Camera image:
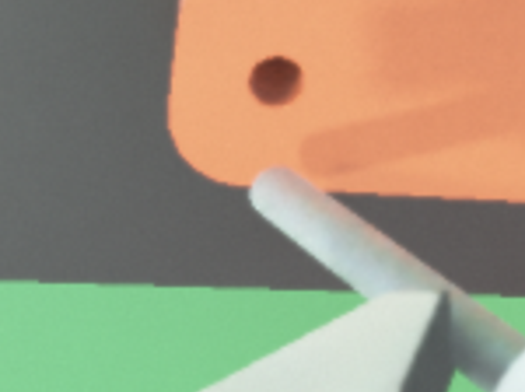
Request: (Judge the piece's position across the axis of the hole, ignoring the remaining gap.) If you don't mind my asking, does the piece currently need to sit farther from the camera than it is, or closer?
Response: closer
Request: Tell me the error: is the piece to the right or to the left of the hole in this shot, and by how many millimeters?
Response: To the left, 1 millimeter
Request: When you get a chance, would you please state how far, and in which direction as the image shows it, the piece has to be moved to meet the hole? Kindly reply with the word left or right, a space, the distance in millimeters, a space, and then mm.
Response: right 1 mm
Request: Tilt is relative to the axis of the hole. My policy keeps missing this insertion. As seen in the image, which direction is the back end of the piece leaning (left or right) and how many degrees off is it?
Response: Right, 20 degrees
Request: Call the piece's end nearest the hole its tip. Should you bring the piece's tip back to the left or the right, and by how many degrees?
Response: The right, 20°
